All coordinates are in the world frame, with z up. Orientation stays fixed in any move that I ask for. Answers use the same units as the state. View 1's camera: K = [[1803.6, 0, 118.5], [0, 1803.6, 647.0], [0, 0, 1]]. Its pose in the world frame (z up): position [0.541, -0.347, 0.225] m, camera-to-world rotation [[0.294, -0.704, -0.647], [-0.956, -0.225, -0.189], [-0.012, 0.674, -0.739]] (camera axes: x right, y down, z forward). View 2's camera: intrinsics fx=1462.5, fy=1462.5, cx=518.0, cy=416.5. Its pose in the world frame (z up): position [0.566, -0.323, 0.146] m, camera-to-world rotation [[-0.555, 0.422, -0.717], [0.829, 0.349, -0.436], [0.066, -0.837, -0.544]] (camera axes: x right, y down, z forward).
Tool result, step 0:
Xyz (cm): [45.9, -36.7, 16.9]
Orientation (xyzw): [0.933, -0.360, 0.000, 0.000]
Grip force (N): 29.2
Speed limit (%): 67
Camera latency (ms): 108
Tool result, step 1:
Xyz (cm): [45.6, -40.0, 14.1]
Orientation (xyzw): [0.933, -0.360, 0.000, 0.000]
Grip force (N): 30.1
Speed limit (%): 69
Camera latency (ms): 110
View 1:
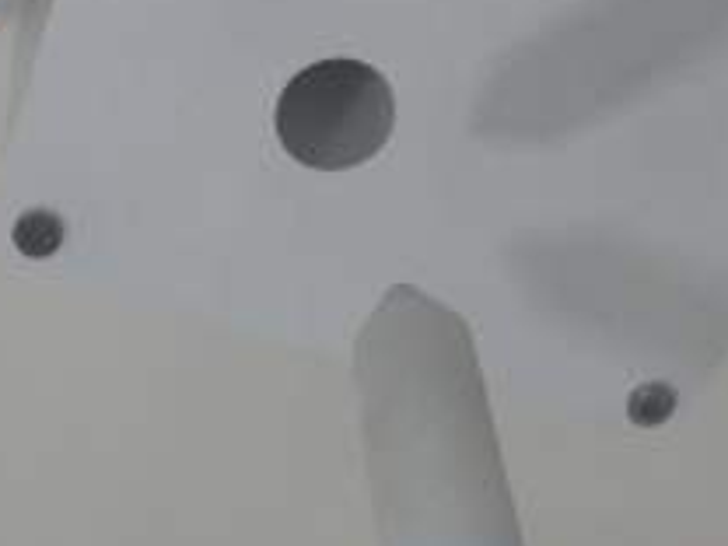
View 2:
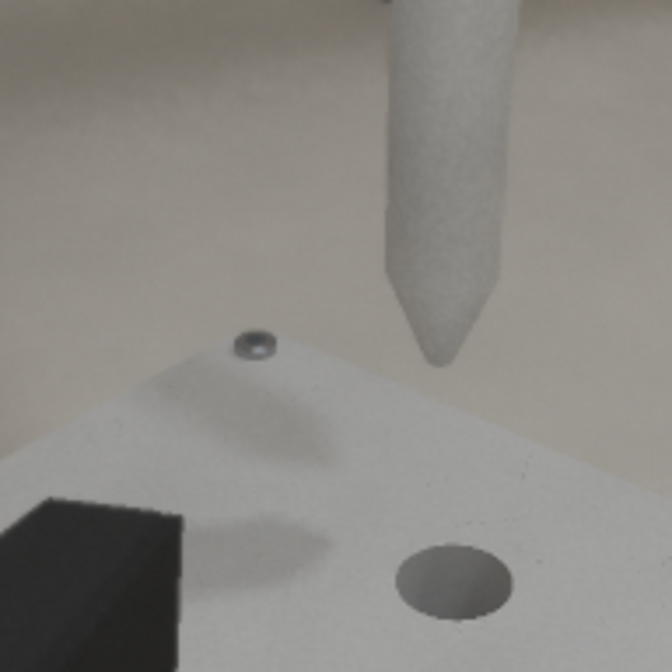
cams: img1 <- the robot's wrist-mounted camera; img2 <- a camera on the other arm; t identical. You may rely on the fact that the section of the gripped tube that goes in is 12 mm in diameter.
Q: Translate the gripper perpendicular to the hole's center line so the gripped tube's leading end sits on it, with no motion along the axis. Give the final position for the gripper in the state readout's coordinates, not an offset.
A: [46.3, -39.2, 14.1]

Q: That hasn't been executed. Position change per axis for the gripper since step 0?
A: [-0.3, -3.3, -2.8]
